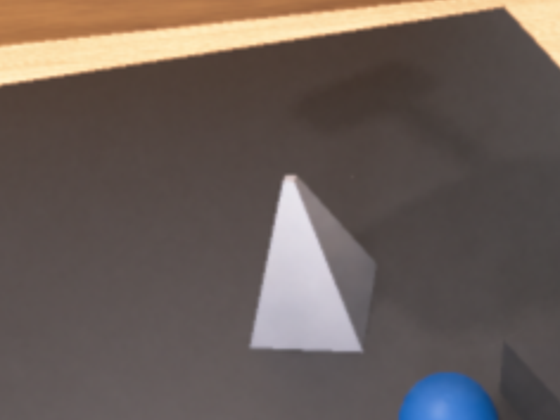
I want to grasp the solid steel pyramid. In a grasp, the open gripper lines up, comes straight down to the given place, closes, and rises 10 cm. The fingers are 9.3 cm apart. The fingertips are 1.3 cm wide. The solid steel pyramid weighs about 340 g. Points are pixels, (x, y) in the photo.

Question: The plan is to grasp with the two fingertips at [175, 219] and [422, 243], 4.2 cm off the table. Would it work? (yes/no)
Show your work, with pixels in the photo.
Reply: Way in: clear.
The fingers overlap it by 2.4 cm from their tips.
Width at the pads: 1.8 cm
Once gripped, the pads press on it about 15° from head-on.
Weight: about 340 g
Center of mass: [310, 273], 0.2 cm horizontally from the middle of where it's gripped
The pads can hold that.
Answer: yes
